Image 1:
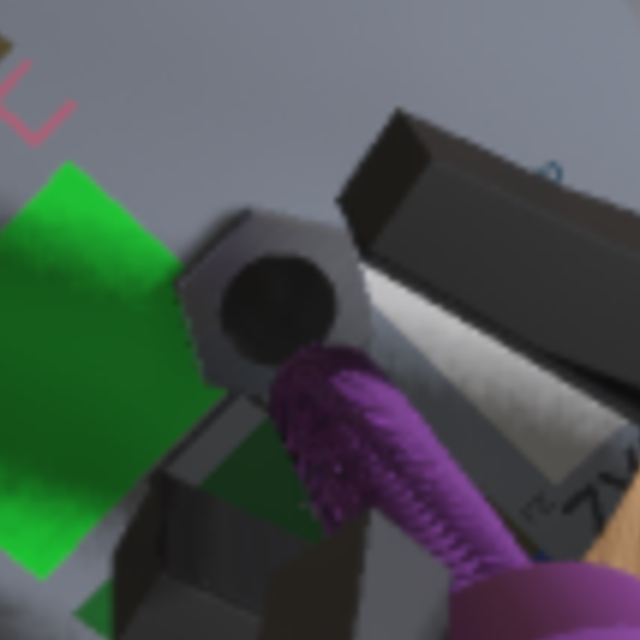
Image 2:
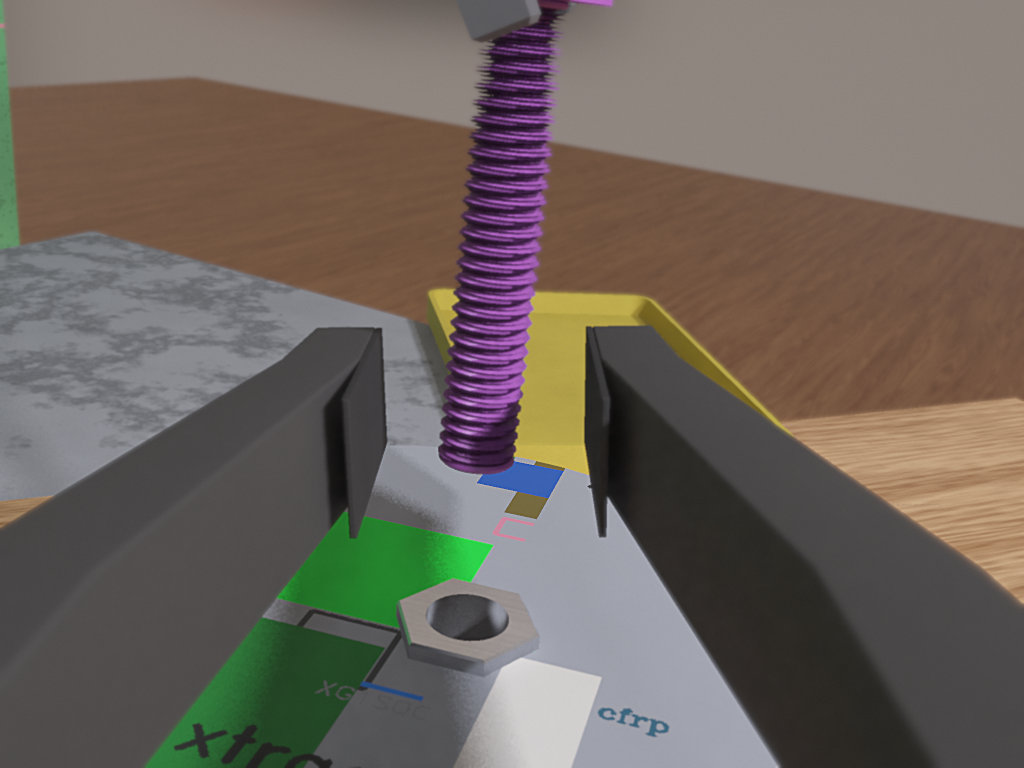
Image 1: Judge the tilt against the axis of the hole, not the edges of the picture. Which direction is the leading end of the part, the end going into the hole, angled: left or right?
right
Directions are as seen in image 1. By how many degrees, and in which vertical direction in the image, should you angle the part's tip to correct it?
2° up
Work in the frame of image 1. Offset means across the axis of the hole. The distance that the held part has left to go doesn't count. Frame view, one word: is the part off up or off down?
down
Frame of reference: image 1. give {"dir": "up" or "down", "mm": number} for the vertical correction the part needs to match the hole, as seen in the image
{"dir": "up", "mm": 0.8}
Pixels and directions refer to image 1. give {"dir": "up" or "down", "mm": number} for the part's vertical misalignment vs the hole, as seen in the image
{"dir": "down", "mm": 0.8}
